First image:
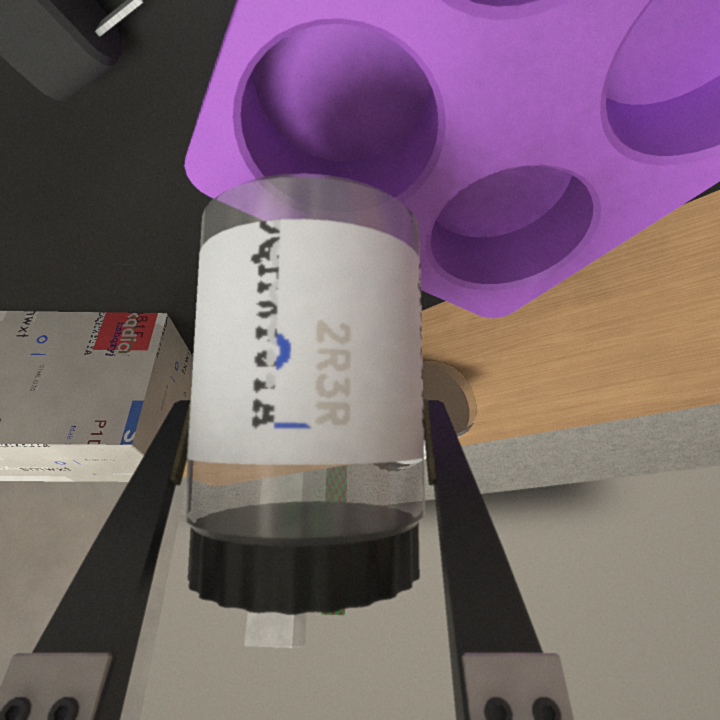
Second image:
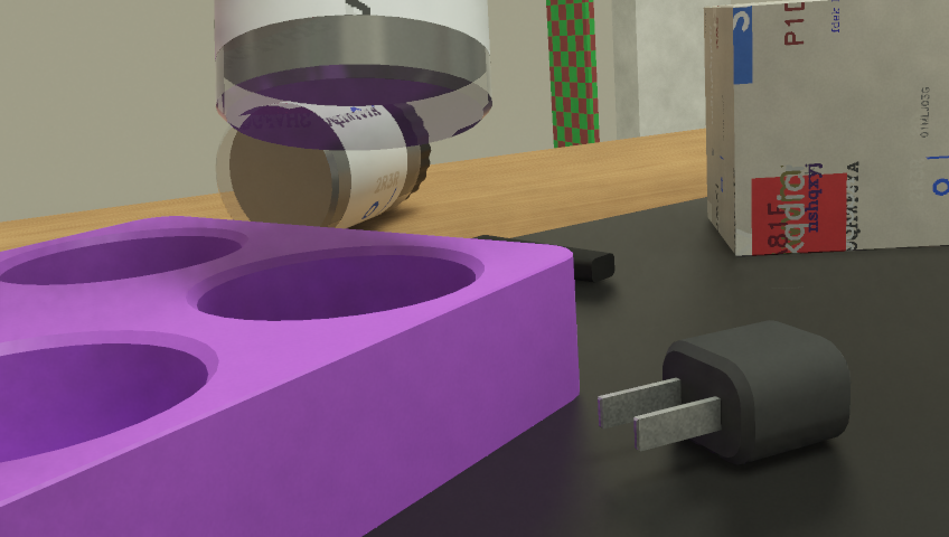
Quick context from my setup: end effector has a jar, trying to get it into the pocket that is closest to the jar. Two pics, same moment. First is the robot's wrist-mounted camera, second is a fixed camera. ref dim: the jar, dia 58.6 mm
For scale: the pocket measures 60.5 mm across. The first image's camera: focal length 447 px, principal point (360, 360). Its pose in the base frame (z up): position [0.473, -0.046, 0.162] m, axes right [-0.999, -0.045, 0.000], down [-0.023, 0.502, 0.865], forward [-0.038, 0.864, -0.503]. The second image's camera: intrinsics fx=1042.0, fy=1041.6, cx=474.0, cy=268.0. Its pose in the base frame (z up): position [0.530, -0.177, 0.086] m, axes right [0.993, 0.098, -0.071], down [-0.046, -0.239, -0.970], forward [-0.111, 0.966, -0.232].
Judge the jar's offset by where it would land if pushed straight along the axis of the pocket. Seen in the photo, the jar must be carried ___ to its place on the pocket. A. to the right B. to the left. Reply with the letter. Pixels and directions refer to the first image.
A
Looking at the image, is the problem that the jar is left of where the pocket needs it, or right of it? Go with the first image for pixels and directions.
It's left of it.
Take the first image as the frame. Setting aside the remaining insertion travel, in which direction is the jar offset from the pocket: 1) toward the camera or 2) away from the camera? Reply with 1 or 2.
2
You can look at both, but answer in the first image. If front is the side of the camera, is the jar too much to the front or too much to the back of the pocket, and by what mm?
Too much to the back, 5.0 mm.
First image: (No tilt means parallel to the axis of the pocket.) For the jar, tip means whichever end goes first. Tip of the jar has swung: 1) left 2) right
1
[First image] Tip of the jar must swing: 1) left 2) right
2
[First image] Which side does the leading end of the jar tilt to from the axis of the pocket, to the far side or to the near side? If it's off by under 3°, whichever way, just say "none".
near side
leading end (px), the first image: (313, 228)
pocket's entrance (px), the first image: (340, 139)
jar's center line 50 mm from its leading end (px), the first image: (310, 408)
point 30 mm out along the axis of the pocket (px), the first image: (337, 206)
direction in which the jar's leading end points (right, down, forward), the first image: [0.00, -0.99, 0.15]
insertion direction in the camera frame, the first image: [0.00, -0.86, 0.50]
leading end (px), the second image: (356, 118)
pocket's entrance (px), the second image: (337, 278)
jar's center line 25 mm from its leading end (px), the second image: (353, 7)
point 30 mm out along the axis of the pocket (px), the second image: (323, 140)
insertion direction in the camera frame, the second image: [0.07, 0.97, 0.23]
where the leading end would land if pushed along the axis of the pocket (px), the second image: (371, 271)
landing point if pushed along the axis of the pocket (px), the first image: (319, 152)
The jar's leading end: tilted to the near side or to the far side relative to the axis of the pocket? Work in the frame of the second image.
near side
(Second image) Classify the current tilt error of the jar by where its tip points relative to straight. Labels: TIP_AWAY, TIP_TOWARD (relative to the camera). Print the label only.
TIP_TOWARD
